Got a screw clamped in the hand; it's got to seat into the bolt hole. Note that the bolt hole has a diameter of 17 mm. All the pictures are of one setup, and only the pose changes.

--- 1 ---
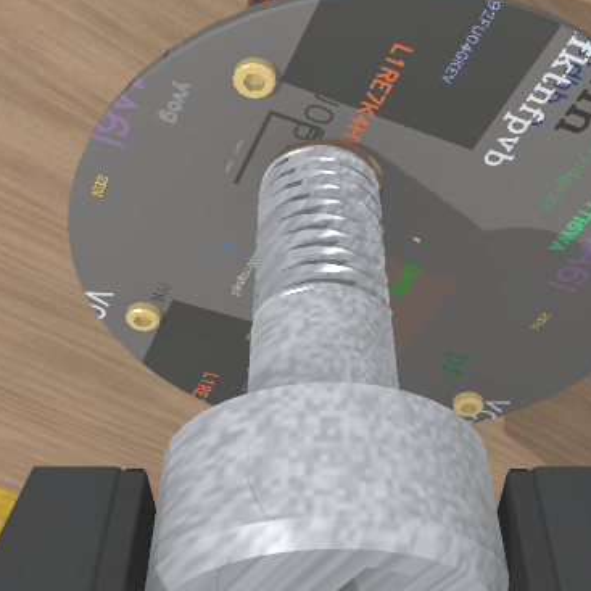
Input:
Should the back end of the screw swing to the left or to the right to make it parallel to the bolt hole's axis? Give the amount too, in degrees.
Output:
1 deg left
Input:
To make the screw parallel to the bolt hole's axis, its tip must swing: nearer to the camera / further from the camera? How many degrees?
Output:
3 deg further
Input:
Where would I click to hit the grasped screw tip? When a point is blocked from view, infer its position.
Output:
(319, 186)
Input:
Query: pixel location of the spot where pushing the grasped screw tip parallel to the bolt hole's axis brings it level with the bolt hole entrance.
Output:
(319, 171)
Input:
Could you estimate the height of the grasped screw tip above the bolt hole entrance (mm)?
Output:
2.9

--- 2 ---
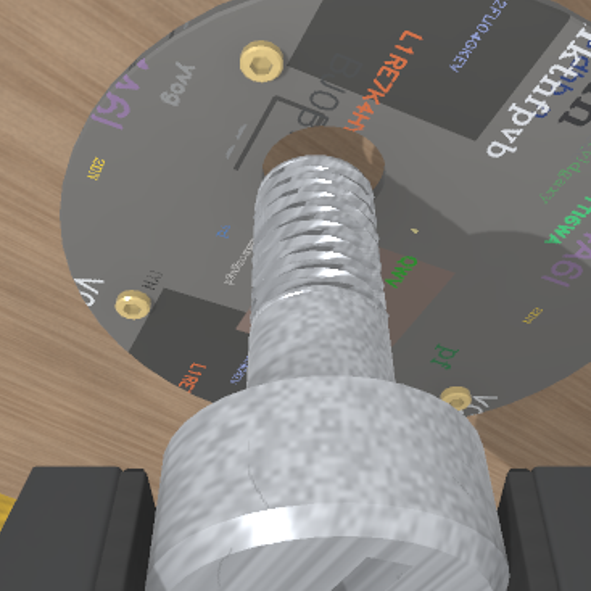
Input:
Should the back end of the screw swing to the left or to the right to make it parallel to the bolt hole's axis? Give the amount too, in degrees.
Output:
1 deg left
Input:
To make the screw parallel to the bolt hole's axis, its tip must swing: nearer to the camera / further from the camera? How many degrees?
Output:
0 deg
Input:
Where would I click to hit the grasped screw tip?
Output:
(314, 196)
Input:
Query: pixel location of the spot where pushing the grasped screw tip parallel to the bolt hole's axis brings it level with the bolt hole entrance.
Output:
(314, 182)
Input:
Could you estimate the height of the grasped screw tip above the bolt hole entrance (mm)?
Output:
2.9

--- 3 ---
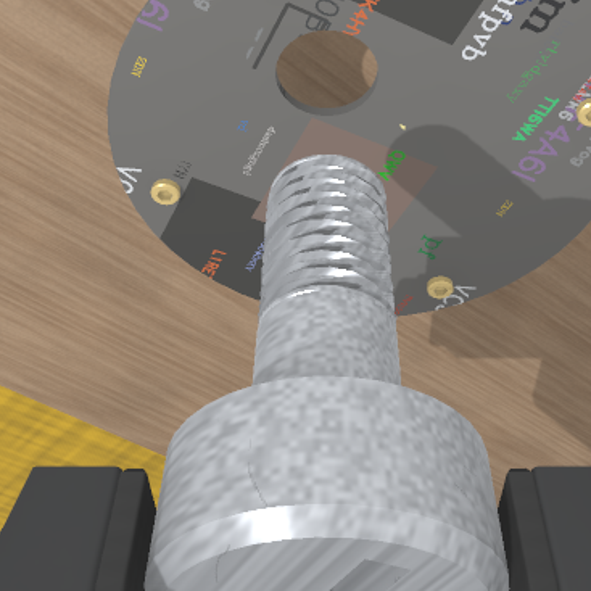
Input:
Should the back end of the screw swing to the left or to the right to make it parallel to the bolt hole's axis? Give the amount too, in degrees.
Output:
0 deg
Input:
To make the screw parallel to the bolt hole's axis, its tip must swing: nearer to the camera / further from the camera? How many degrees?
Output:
0 deg
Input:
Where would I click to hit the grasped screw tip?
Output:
(326, 196)
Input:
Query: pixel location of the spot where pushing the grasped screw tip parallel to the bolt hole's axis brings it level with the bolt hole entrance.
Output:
(326, 74)
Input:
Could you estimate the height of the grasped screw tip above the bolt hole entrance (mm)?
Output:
29.4

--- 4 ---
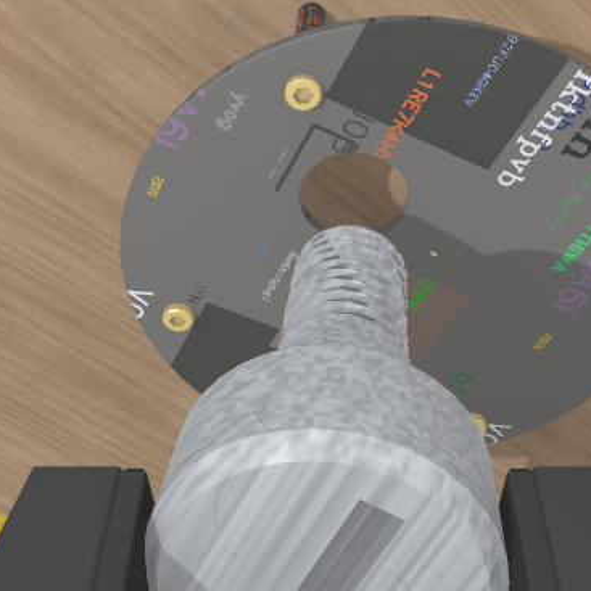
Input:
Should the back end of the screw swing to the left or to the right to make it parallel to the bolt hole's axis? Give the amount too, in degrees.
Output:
3 deg right
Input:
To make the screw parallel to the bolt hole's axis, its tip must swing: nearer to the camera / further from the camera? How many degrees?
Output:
11 deg nearer
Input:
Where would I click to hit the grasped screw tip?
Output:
(350, 272)
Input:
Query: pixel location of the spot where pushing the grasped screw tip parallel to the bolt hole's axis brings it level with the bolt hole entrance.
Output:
(350, 214)
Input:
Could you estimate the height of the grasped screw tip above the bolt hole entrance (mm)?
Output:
13.4

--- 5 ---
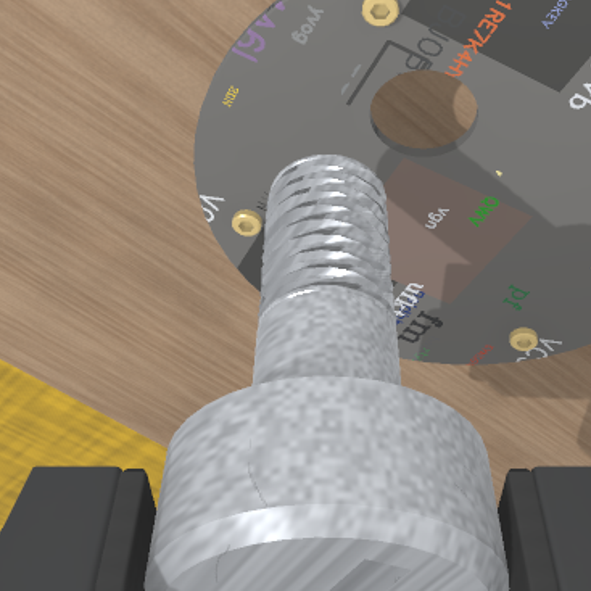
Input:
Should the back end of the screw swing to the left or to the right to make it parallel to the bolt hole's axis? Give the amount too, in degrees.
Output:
5 deg left
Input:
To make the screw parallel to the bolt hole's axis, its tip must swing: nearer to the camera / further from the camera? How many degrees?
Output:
1 deg further
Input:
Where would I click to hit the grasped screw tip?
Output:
(326, 196)
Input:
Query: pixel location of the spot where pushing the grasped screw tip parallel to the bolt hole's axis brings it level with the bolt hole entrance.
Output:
(340, 101)
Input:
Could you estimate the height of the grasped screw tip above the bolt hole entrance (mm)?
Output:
22.3
